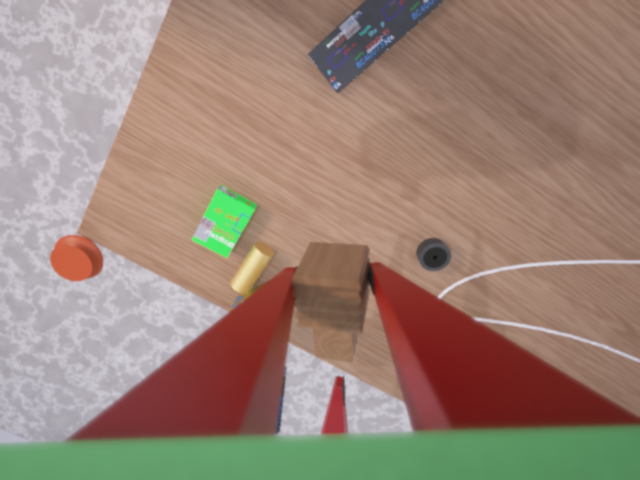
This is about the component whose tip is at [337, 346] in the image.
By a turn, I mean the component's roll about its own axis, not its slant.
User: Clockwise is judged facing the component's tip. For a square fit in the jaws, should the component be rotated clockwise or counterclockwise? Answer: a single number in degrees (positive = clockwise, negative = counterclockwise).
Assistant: 13
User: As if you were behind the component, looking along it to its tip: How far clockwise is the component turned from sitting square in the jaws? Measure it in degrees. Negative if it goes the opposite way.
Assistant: 13
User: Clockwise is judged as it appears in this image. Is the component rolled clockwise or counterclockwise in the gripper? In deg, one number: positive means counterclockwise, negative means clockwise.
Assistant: -13
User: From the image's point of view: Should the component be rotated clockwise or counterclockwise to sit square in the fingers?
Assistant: counterclockwise
